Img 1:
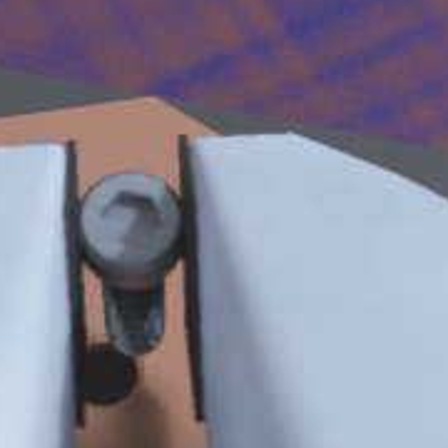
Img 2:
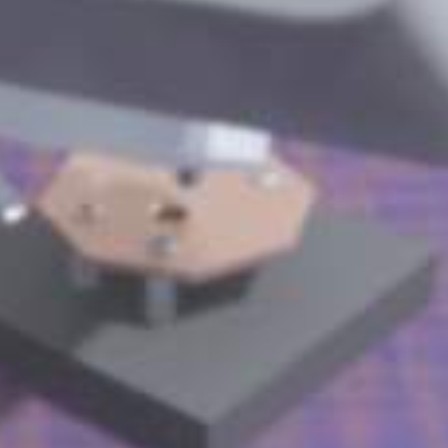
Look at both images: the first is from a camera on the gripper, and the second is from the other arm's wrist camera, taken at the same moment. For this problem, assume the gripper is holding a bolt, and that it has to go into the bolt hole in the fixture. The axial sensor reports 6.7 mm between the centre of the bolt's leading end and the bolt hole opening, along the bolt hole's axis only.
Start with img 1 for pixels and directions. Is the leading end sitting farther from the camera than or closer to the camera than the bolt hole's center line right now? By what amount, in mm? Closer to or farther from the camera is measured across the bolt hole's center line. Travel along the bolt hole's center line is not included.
Farther, 0.4 mm
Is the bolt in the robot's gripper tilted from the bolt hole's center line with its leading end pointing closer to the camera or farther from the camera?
Farther
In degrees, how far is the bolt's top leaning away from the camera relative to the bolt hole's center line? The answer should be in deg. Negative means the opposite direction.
-7
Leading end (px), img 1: (135, 329)
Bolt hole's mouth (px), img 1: (103, 370)
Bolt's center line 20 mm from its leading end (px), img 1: (131, 237)
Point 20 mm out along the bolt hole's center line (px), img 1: (93, 258)
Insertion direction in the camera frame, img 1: [0.04, 0.54, 0.84]
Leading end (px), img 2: (189, 180)
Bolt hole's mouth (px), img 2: (171, 211)
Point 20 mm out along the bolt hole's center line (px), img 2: (173, 110)
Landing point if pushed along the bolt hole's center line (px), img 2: (187, 213)
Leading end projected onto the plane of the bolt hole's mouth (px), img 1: (137, 363)
